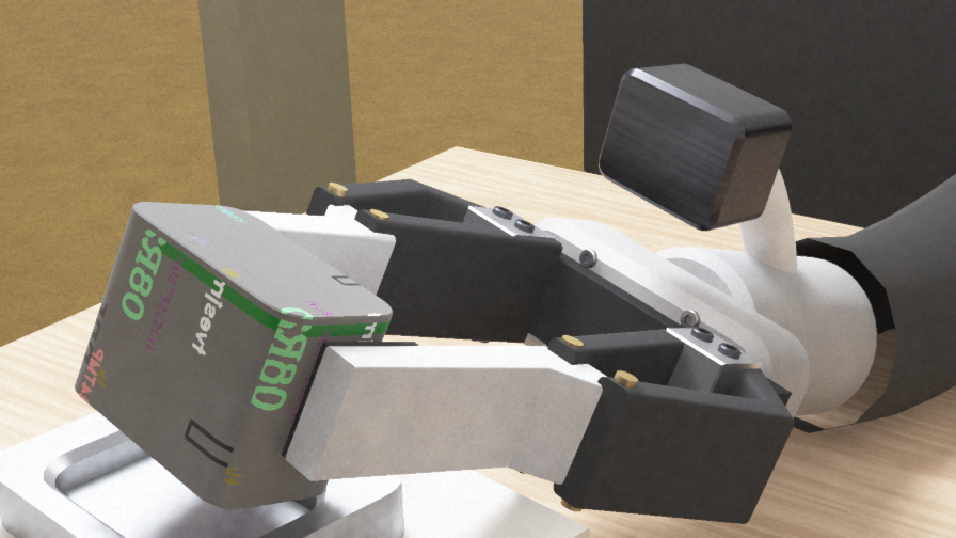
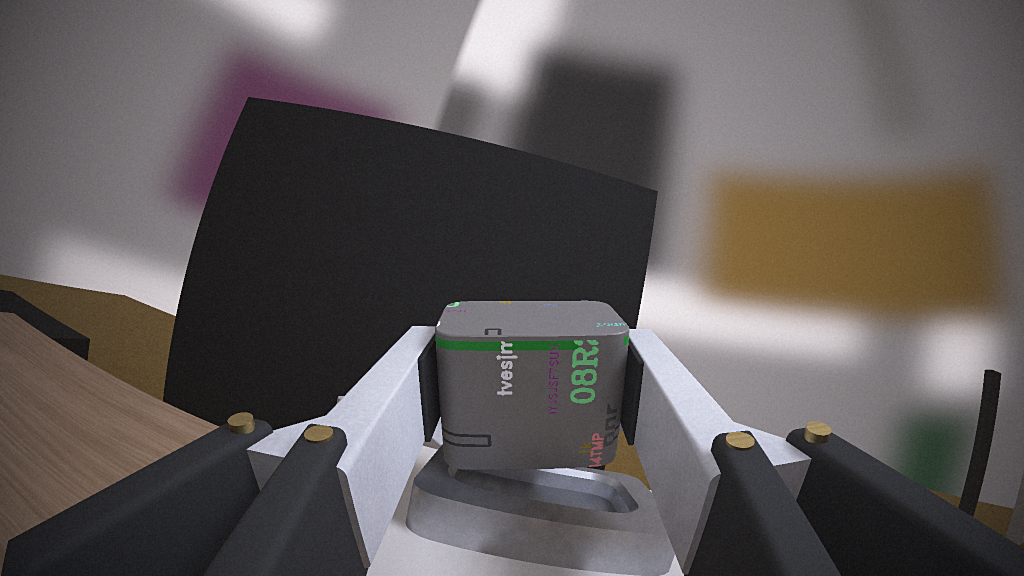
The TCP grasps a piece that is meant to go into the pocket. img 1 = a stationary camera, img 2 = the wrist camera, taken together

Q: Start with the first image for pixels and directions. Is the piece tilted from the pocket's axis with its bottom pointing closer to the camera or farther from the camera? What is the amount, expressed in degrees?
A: closer, 1°

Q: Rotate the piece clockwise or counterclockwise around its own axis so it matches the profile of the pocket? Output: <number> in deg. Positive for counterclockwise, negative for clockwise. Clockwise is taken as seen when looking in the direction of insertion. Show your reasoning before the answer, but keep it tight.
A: Across its bottom, its midline runs from (125, 377) to (280, 503)
Matched to the pocket, that would run from (133, 377) to (272, 504)
So it's rolled about 5° counterclockwise
Answer: -5

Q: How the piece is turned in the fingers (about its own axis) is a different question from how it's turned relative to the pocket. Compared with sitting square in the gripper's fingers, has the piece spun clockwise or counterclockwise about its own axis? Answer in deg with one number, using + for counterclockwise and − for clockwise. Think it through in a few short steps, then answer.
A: Across its bottom, its midline runs from (125, 377) to (280, 503)
Square in the fingers, that would run from (131, 377) to (273, 504)
So it's rolled about 4° counterclockwise
Answer: 4

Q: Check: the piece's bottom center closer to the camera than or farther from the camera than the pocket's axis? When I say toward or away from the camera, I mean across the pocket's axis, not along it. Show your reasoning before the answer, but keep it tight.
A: The first image: bottom at (199, 437), pocket at (182, 480)
The second image: bottom at (528, 438), pocket at (543, 480)
Let g be the gap along the axis, d the offset away from the first image's camera, and s the offset to the right in the first image
s ≈ 4.1 mm
In the first image it looks 7.5 mm out along the axis: 0.87 g + 0.49 d = 7.5
In the second image it looks -6.9 mm across the axis (right is positive): 0.91 d - 0.41 s = -6.9
Solving: g = 11.9 mm, d = -5.7 mm
Answer: closer

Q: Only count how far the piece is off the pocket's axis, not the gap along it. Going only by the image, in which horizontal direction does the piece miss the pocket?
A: Rightward

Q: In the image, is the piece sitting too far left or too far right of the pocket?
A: Right

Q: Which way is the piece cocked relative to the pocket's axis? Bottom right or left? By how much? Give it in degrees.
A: left, 24°

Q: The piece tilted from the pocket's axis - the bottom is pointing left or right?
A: left
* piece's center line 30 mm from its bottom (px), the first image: (249, 296)
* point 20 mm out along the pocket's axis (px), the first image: (170, 389)
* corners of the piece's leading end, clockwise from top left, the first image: (61, 381), (183, 373), (337, 494), (217, 514)
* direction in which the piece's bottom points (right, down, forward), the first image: [-0.36, 0.90, 0.26]
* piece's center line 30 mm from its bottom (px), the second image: (530, 344)
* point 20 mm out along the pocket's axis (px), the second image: (558, 417)
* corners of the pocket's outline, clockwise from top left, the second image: (466, 448), (612, 477), (638, 512), (450, 478)
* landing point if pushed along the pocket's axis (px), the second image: (520, 476)
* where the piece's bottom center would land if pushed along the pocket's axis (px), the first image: (205, 492)

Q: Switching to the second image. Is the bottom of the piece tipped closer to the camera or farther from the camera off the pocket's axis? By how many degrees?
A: farther, 22°

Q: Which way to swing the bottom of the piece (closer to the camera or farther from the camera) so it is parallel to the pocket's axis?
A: closer
